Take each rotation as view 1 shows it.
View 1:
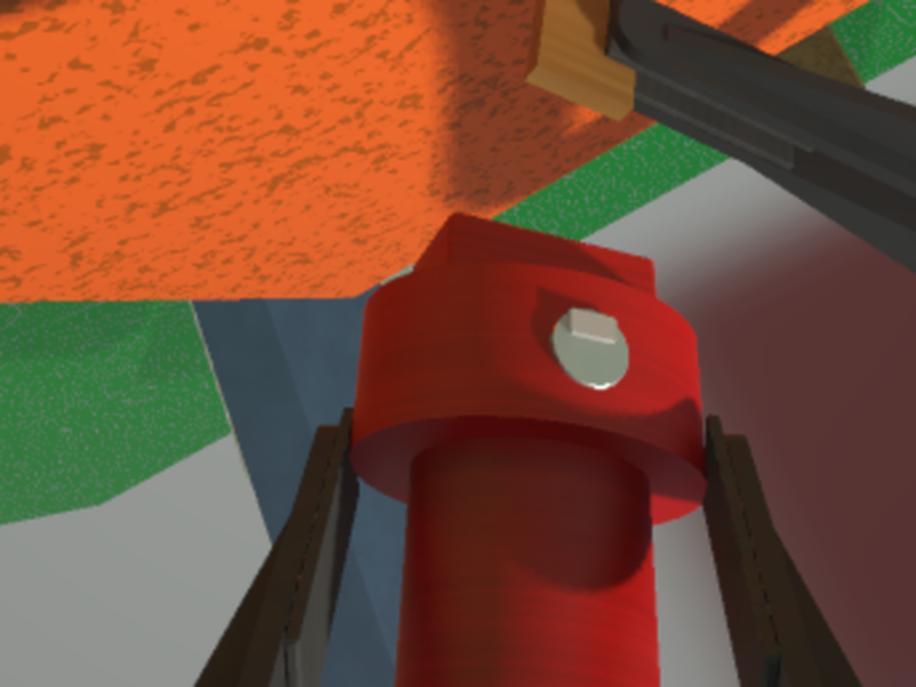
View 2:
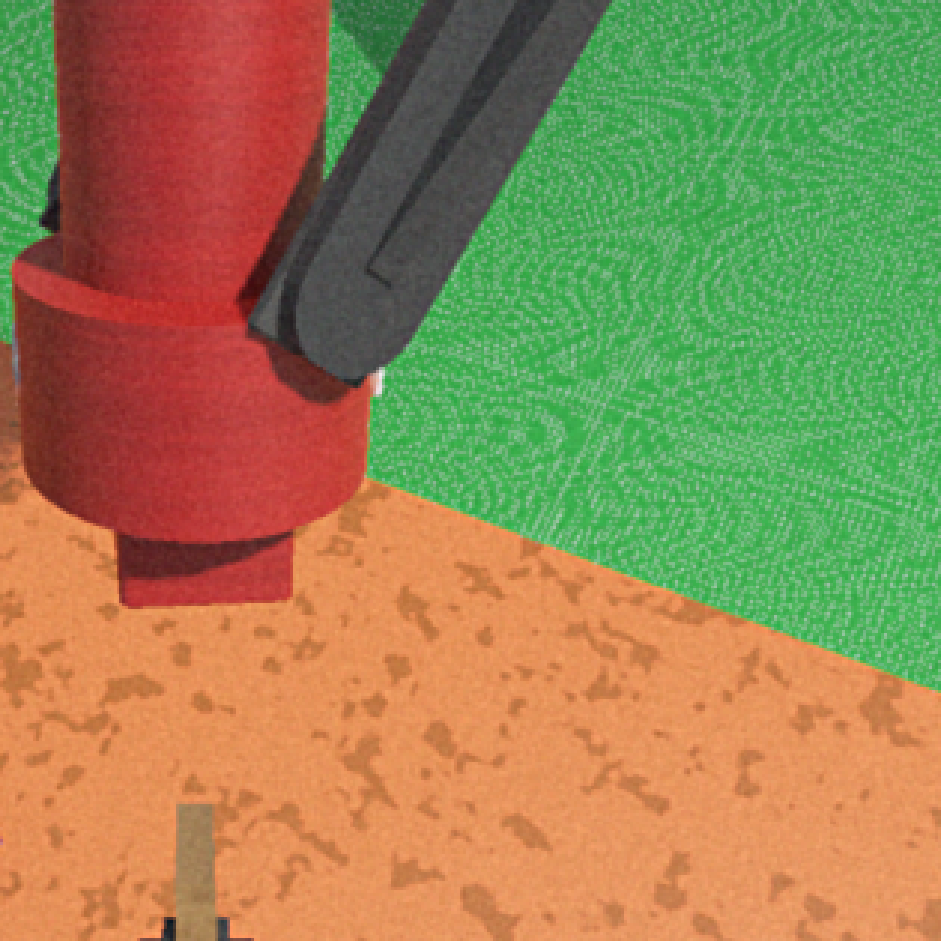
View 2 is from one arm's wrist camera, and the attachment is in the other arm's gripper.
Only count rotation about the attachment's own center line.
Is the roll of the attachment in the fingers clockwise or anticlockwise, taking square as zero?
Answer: Clockwise
